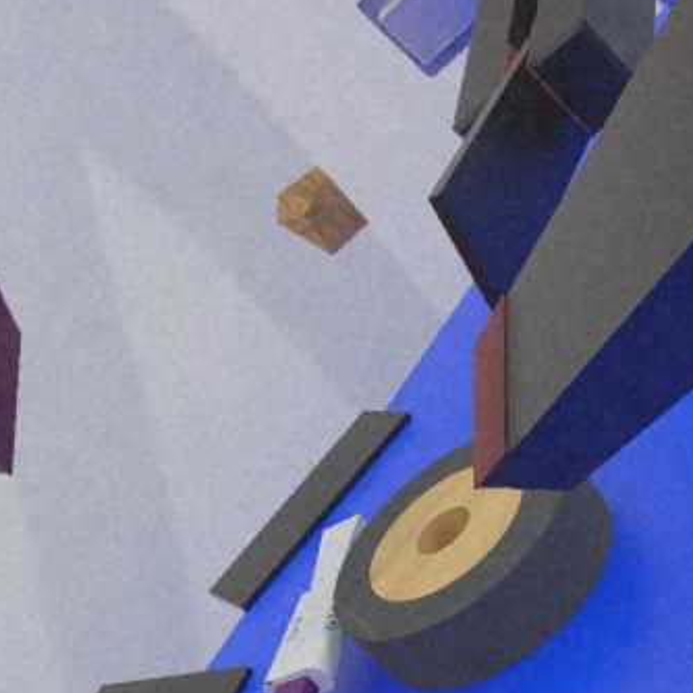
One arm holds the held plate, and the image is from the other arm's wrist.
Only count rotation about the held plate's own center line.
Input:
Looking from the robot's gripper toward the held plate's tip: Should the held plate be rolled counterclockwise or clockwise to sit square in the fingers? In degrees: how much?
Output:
clockwise, 11.6°
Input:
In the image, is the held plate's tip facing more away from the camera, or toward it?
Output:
toward
